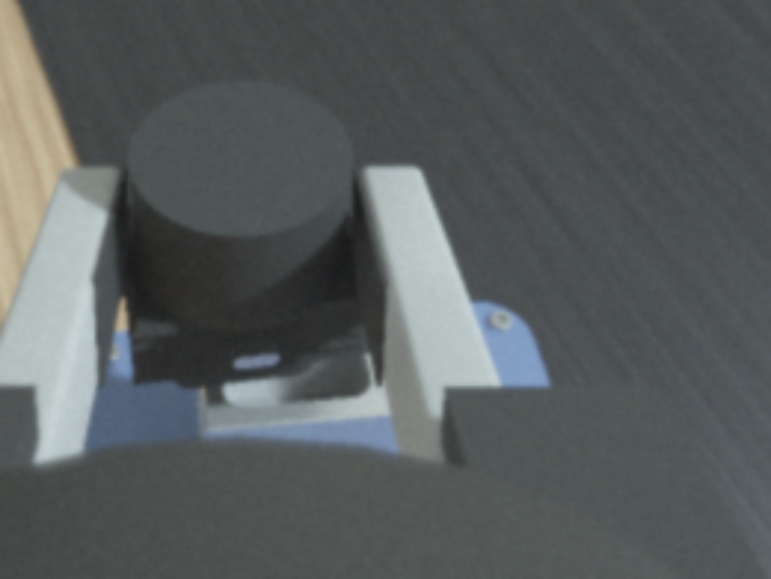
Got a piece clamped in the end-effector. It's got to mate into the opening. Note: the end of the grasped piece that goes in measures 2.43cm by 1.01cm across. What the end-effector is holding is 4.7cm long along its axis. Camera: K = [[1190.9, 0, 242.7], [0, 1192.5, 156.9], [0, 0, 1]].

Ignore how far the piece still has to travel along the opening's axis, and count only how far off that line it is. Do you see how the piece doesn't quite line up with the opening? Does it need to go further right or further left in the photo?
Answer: It needs to go further right.
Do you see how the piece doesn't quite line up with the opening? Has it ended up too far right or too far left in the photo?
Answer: It's ended up too far left.
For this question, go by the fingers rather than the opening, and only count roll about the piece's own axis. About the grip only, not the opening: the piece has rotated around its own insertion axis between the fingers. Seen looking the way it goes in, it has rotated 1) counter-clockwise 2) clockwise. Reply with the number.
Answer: 1
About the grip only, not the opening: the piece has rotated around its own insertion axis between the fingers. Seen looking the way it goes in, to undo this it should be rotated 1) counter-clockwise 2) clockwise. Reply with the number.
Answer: 2
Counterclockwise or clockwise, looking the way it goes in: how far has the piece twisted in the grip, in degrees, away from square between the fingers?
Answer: counterclockwise, 9 degrees
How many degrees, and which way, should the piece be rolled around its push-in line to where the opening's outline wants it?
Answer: 3° clockwise.
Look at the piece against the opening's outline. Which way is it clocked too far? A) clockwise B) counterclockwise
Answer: B
